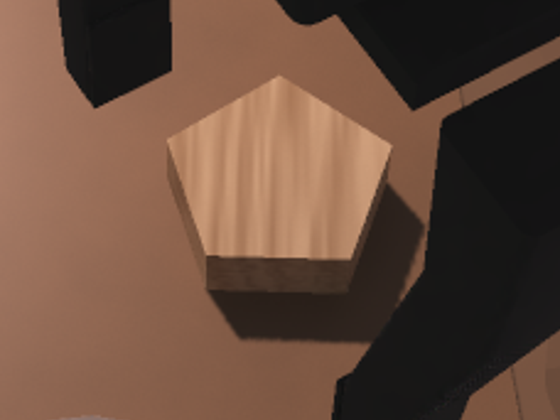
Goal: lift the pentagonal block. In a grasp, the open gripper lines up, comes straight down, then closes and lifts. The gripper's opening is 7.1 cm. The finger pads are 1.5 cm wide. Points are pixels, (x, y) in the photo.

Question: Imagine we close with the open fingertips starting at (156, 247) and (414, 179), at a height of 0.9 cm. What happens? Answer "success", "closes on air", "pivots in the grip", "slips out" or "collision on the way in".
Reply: success
